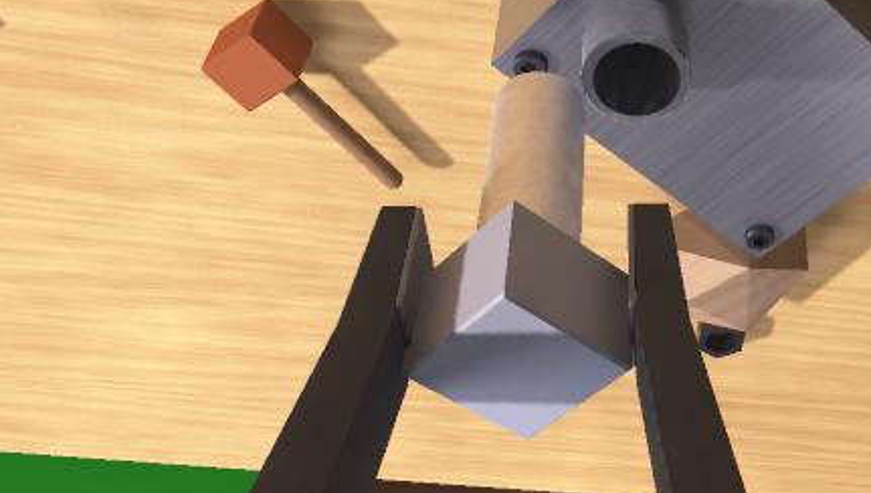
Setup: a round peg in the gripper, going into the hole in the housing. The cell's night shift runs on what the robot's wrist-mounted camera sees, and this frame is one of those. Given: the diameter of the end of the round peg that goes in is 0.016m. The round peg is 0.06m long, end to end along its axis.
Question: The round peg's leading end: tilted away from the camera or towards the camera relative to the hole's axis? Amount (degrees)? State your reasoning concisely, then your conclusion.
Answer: Leading end at x=540, y=105
50 mm back along its center line: x=521, y=316
If it were straight, that would be at x=521, y=316
The difference has a component of 0.0 px away from the camera
At about 4.75 px/mm, that's 0.0 / 4.75 = 0.0 mm
Its back end leans asin(0.0 / 50) = 0° that way
Final answer: 0 degrees
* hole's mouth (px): x=636, y=80
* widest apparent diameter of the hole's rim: 88 px
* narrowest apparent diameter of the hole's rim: 73 px
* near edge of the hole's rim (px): x=639, y=42
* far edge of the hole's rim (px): x=634, y=116
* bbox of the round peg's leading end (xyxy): [502, 73, 578, 134]
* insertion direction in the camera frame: [-0.02, -0.69, 0.72]
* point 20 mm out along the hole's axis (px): x=638, y=149
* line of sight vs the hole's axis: 35 degrees
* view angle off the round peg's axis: 37 degrees
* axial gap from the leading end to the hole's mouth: 8.7 mm
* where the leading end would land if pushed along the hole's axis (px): x=543, y=76
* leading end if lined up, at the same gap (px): x=637, y=109
